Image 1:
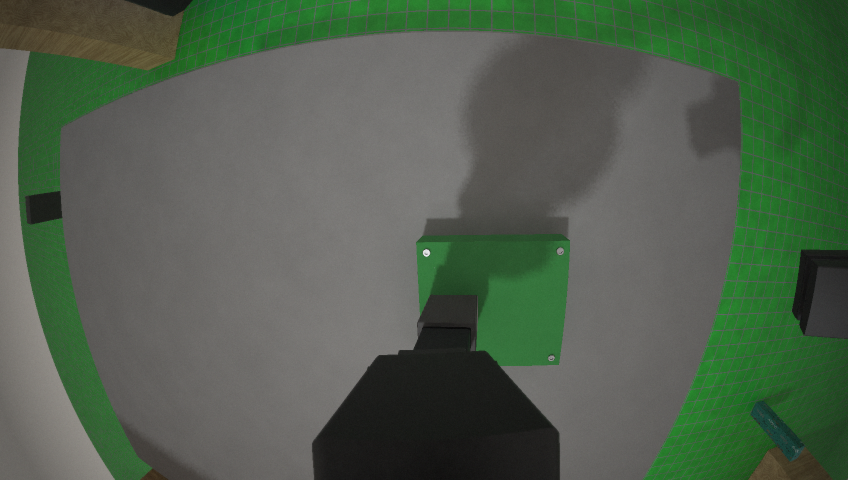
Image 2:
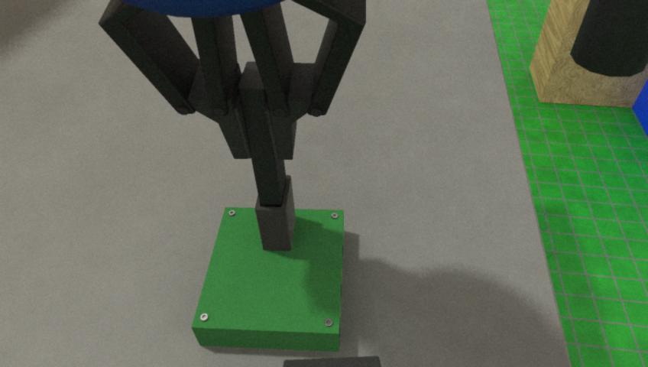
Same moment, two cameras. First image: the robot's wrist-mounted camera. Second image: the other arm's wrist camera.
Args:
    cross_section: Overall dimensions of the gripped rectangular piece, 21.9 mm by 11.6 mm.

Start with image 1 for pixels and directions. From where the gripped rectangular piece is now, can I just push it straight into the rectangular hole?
Yes. It's lined up and straight, so guide it straight in.

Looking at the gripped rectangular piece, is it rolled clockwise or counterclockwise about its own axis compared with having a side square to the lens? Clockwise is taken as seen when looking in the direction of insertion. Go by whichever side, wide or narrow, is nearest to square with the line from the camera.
counterclockwise
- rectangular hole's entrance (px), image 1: [446, 338]
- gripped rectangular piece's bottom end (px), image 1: [446, 340]
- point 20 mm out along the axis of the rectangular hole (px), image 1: [440, 361]
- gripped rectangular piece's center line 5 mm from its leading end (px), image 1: [444, 345]
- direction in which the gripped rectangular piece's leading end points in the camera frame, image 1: [0.17, -0.19, 0.97]
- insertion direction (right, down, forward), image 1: [0.16, -0.19, 0.97]
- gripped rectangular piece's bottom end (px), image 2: [273, 189]
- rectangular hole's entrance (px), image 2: [273, 191]
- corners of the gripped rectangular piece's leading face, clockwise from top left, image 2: [265, 175], [286, 175], [281, 204], [259, 204]
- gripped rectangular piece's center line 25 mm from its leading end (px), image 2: [267, 154]
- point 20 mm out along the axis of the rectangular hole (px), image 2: [269, 164]
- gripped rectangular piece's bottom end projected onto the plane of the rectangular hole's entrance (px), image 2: [273, 191]
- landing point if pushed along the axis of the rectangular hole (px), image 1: [446, 338]
